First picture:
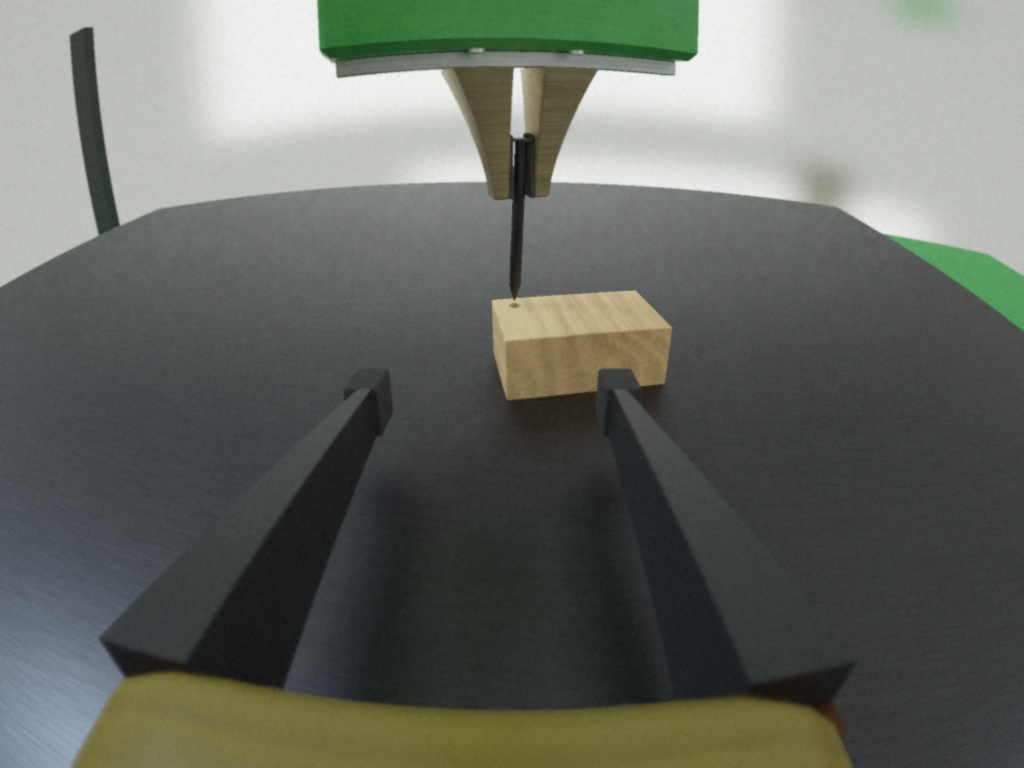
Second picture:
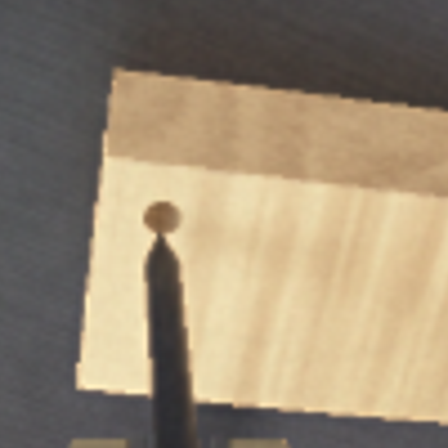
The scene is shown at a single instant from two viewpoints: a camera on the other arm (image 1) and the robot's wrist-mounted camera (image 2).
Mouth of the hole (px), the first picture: (514, 305)
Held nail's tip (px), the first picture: (514, 300)
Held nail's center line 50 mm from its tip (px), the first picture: (519, 172)
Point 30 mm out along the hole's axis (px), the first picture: (513, 231)
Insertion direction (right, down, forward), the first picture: [0.01, 0.86, 0.50]
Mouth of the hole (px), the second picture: (162, 218)
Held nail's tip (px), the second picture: (159, 234)
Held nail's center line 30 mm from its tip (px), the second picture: (172, 392)
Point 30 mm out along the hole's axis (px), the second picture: (159, 372)
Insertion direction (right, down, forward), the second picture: [0.00, -0.49, 0.87]
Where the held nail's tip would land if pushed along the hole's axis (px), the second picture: (160, 223)
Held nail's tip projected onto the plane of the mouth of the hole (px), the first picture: (514, 306)

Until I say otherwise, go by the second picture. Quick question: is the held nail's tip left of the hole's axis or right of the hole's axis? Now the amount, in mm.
Left, 0.3 mm

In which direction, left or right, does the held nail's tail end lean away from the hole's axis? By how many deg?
Right, 3°

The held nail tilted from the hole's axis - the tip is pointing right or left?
Left

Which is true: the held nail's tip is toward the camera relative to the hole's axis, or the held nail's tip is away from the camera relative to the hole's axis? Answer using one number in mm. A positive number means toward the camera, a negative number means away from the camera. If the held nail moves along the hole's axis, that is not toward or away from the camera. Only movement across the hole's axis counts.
-0.8

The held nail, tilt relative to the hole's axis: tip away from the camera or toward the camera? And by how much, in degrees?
0°
